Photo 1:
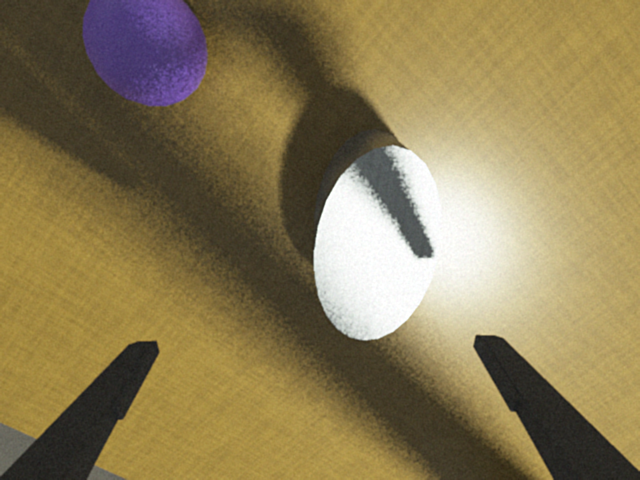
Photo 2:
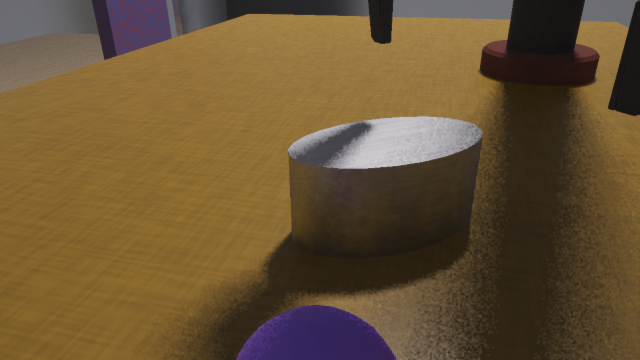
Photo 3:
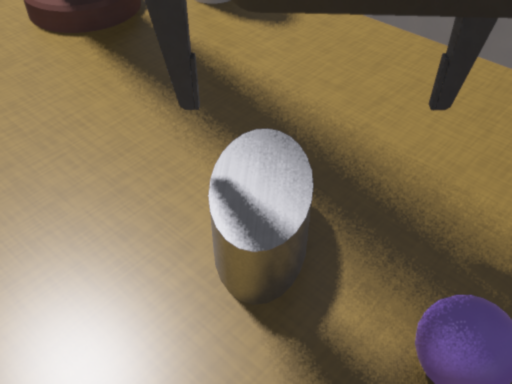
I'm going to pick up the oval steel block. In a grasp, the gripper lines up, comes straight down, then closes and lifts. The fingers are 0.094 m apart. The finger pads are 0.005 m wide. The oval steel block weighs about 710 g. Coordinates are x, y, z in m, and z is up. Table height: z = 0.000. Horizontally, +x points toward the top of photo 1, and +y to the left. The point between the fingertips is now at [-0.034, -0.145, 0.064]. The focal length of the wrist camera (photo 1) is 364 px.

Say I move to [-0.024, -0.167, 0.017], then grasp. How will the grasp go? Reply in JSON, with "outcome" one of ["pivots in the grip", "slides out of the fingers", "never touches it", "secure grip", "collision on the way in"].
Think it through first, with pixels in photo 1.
Open fingertips: [253, 245] and [485, 241]
Their height above the table: 0.017 m
Way in: clear.
The fingers overlap it by 0.018 m from their tips.
Width at the pads: 0.043 m
Once gripped, the pads press on it about 5° from head-on.
Weight: about 710 g
Center of mass: [369, 234], 0.004 m horizontally from the middle of where it's gripped
The pads can hold that.
Answer: {"outcome": "secure grip"}

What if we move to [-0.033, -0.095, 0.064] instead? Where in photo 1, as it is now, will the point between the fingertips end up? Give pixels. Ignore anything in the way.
[147, 341]

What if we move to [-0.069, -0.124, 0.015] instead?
[271, 331]

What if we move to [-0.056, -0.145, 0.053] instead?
[317, 372]

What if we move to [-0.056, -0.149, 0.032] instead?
[326, 334]

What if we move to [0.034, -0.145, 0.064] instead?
[316, 101]

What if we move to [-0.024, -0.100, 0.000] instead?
[214, 228]

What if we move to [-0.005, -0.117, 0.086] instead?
[184, 308]

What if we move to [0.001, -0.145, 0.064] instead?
[316, 234]
